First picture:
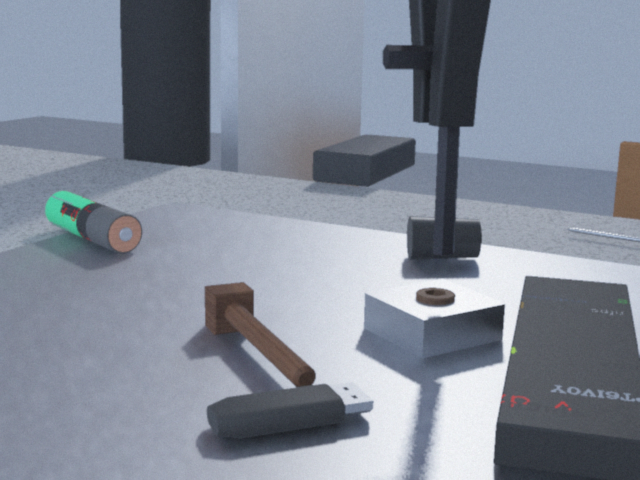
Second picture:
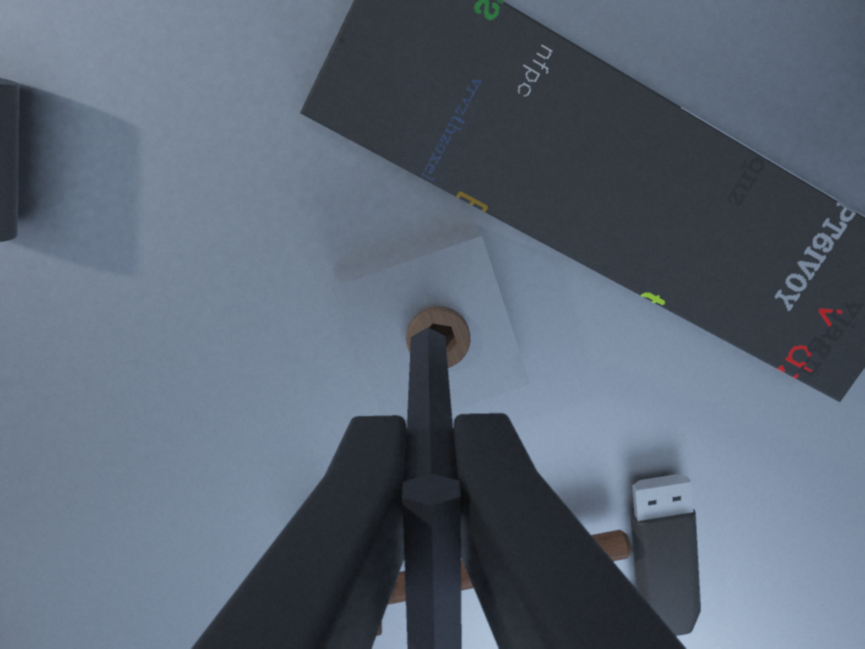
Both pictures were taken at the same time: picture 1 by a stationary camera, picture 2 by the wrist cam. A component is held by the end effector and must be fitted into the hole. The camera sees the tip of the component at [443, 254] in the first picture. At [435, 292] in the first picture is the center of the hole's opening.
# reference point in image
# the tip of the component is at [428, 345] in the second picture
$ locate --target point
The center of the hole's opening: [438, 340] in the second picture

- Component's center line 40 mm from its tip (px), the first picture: [448, 139]
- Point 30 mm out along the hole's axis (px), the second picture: [449, 392]
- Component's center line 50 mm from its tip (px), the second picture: [430, 455]
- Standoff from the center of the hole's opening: 13.0 mm
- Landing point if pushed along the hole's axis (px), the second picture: [424, 325]
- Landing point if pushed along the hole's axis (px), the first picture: [441, 289]

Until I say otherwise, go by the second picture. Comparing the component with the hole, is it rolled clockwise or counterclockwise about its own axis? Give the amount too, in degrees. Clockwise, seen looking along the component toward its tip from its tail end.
Clockwise, 18°

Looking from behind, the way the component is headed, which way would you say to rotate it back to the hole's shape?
Counterclockwise.

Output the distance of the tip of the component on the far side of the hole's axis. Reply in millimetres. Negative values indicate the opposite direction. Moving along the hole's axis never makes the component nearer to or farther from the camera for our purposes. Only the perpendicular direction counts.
-3.8

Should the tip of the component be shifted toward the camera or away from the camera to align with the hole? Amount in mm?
Away, 3.8 mm

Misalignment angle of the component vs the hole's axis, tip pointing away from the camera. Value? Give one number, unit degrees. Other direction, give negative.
1

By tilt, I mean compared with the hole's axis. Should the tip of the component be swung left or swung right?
It should be swung left.

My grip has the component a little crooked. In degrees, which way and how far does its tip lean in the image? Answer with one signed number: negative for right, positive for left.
-3°

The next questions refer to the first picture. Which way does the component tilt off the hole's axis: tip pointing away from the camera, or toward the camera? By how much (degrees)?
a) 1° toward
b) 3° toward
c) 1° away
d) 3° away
b

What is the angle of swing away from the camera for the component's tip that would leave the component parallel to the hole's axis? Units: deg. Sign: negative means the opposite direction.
3
